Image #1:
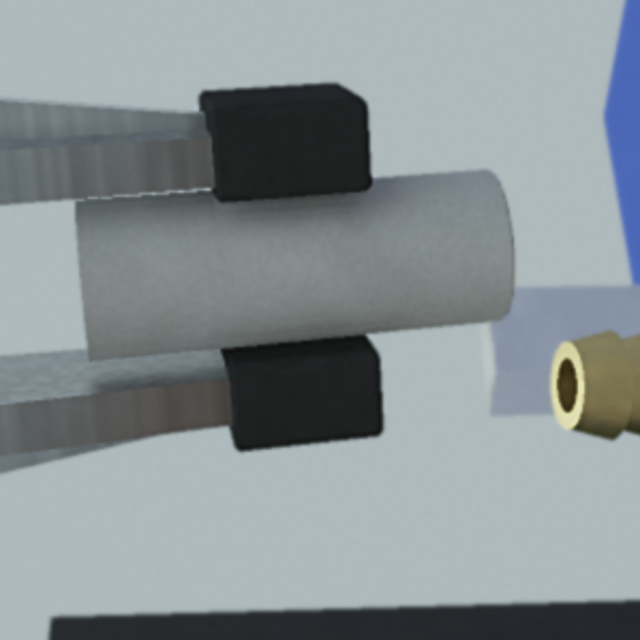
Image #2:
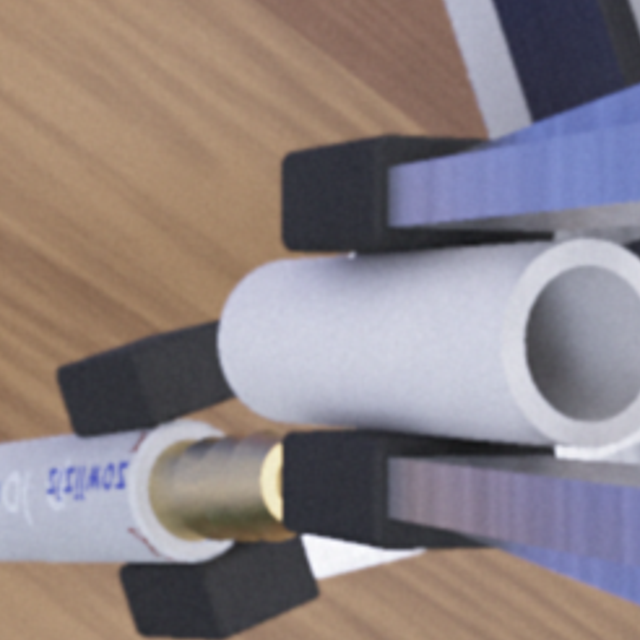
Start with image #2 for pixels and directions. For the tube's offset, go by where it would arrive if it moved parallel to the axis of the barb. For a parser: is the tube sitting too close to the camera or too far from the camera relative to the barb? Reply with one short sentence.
It is too close to the camera.
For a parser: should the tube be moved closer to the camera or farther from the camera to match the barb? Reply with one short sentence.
It should be moved farther from the camera.
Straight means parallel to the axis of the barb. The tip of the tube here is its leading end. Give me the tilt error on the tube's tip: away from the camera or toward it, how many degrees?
Away from the camera, 4°
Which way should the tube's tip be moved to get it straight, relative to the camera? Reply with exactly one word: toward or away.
toward
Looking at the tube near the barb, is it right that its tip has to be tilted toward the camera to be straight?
Yes
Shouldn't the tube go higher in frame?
No
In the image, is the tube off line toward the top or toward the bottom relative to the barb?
Toward the top
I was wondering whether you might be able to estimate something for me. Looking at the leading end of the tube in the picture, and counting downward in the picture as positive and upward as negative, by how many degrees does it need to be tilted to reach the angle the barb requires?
+6°
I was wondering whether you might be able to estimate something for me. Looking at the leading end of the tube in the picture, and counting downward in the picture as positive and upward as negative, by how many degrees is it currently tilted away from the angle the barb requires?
-6°
